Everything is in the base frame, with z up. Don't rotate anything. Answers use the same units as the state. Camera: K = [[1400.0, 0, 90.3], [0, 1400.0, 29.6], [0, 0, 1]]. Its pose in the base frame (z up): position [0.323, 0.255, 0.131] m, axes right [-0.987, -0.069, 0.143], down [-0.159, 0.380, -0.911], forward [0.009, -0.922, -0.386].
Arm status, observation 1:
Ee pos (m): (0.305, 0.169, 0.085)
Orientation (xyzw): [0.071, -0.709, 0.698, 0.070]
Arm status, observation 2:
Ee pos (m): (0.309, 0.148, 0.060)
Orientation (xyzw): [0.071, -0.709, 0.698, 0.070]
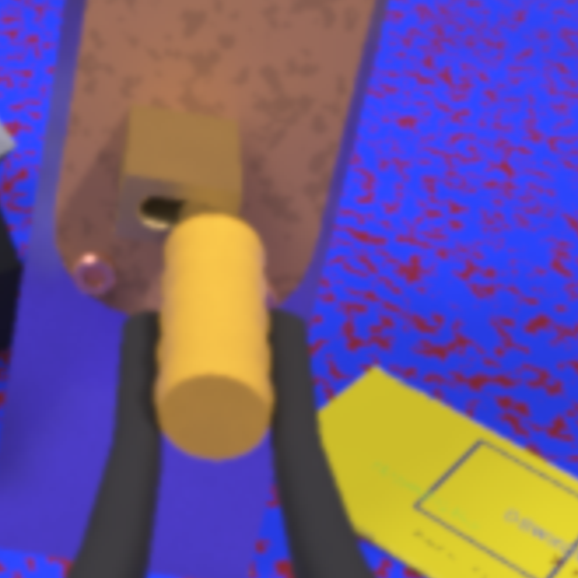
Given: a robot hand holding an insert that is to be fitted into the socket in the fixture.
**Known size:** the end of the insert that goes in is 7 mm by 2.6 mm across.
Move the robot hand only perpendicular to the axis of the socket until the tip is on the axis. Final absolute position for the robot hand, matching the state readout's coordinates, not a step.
(0.313, 0.148, 0.060)

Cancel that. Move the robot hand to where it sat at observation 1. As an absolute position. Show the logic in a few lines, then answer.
Now at (0.309, 0.148, 0.060)
Move by (-0.004, 0.021, 0.025)
x: 0.309 - 0.004 = 0.305
y: 0.148 + 0.021 = 0.169
z: 0.060 + 0.025 = 0.085
Answer: (0.305, 0.169, 0.085)
